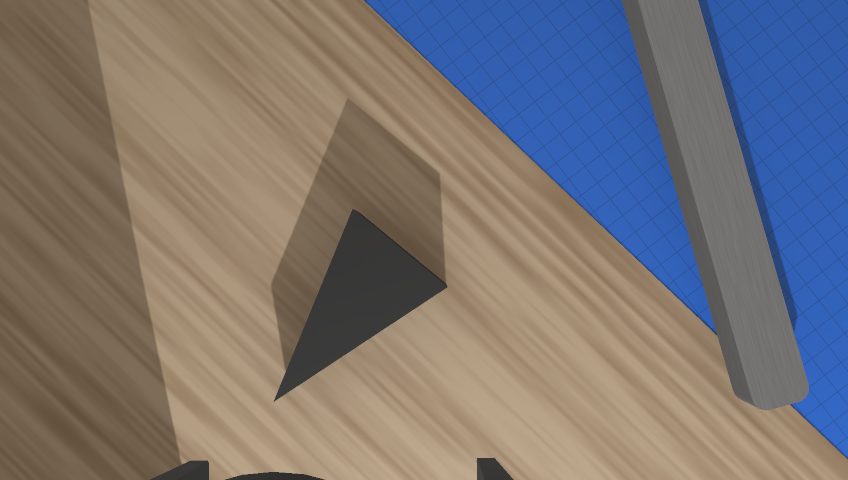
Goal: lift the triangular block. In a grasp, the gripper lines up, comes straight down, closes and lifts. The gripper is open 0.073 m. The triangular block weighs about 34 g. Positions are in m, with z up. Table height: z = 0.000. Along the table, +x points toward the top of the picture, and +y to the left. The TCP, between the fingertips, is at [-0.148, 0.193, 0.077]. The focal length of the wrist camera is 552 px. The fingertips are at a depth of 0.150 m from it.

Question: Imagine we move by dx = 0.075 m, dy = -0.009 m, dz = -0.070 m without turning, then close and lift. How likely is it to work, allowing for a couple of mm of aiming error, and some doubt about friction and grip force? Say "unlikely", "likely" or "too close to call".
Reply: too close to call
